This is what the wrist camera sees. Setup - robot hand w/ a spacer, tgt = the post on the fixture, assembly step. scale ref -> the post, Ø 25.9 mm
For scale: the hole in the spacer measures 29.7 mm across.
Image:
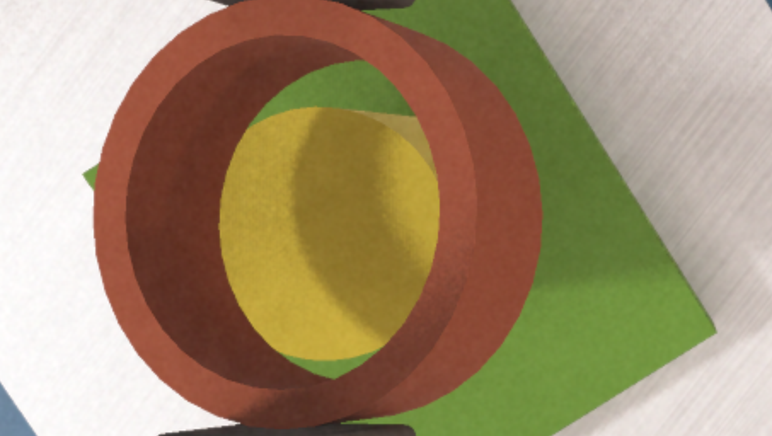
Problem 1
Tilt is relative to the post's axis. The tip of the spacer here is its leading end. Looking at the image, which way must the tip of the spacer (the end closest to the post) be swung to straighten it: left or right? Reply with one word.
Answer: left

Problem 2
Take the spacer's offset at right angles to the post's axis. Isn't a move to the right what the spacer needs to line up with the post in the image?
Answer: No

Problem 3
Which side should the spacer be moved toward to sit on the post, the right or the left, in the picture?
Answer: left

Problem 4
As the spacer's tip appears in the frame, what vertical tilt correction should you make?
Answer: Tip tilted up

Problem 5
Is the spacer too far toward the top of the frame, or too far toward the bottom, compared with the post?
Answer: Too far toward the top
